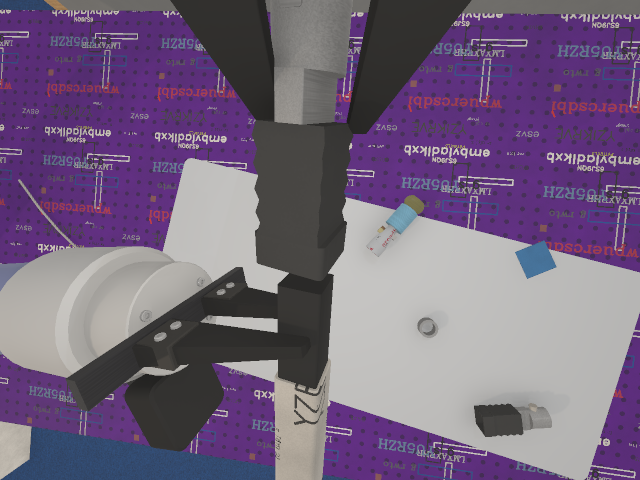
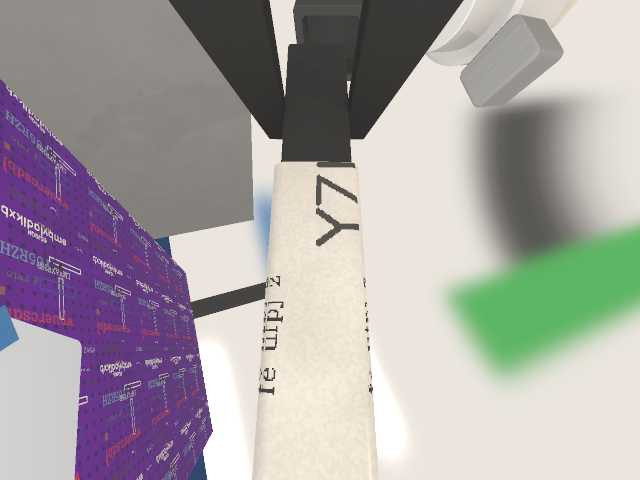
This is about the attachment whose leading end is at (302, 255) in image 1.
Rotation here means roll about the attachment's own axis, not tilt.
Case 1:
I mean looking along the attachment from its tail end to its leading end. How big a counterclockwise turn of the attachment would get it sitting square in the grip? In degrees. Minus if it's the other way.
23
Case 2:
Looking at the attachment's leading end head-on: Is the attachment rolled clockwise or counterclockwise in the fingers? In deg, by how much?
23° counterclockwise
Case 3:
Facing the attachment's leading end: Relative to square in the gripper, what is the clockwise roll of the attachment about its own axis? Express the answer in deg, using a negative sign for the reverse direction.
-23
